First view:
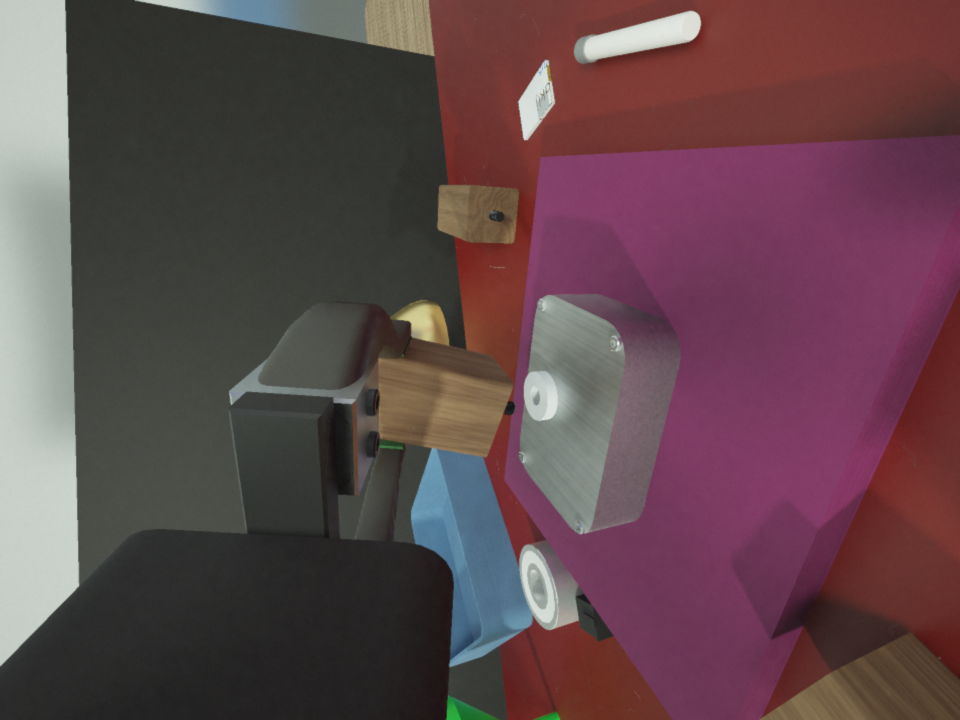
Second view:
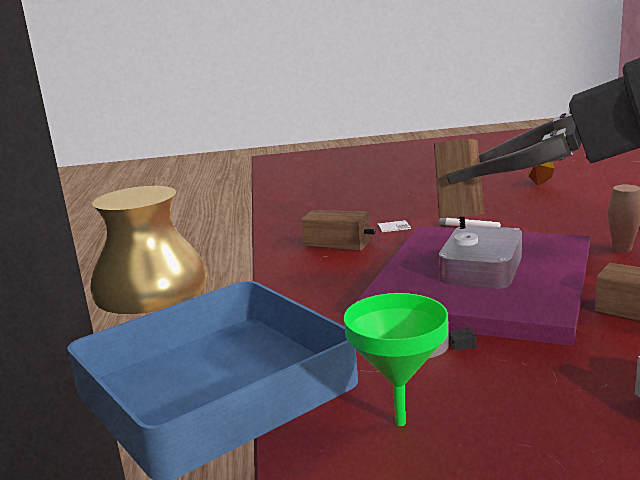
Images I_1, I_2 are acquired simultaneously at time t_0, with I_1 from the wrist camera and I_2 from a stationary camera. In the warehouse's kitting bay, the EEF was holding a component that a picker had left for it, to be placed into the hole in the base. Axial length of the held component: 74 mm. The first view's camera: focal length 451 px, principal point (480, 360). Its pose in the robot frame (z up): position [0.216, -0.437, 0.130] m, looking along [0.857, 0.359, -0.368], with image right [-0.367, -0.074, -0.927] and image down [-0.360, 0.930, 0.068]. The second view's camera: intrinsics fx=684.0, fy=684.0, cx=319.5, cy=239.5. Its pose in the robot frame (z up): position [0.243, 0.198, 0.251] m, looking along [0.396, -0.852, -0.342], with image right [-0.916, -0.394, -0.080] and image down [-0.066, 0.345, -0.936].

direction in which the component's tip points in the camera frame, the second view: [0.09, 0.99, 0.06]

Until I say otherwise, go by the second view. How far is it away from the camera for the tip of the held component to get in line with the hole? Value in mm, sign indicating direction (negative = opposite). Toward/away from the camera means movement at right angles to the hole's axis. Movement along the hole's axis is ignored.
5.1
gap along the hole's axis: 9.2 mm
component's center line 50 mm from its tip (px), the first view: (394, 384)
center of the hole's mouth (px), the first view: (535, 396)
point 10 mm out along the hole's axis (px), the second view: (465, 225)

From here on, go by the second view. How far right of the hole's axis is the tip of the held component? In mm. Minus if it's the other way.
-2.5

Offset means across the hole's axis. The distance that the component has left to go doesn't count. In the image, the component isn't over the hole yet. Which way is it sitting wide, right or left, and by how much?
Left, 2.5 mm
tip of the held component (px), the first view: (512, 408)

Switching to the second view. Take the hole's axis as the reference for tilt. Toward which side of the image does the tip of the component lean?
Right

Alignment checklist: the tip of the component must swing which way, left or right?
left
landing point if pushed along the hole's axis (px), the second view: (462, 238)
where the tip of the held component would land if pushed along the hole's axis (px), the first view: (532, 406)
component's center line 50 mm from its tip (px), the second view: (458, 170)
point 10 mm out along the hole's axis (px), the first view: (513, 398)

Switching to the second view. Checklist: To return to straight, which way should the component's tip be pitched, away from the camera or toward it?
The tip should be pitched 16° away from the camera.

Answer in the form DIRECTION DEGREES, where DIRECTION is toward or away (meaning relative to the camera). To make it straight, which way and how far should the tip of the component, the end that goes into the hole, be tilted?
away 16
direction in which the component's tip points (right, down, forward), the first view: [0.92, 0.22, 0.34]
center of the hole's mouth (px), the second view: (465, 236)
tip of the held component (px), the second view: (462, 228)
